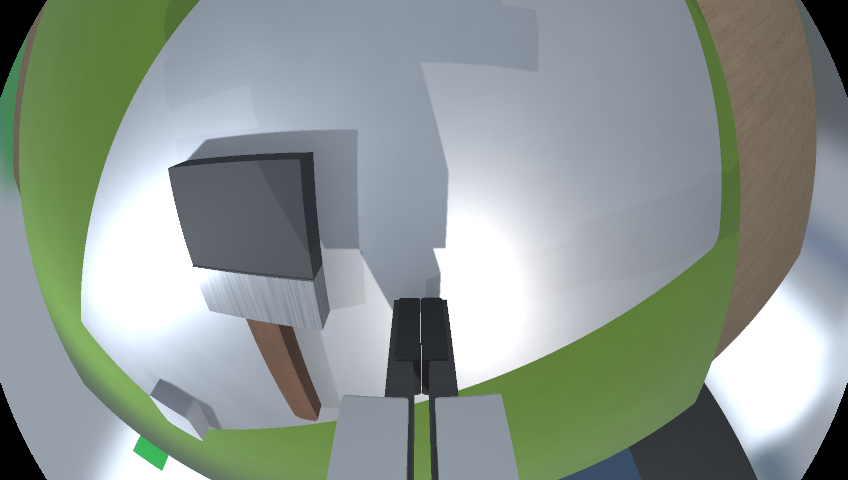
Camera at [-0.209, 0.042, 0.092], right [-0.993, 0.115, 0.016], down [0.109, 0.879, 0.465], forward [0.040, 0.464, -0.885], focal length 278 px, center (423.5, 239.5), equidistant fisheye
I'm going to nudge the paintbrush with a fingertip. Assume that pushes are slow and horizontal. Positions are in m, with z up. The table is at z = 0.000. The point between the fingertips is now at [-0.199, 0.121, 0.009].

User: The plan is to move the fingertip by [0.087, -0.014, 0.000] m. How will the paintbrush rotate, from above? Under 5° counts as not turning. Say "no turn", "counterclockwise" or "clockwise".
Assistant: no turn
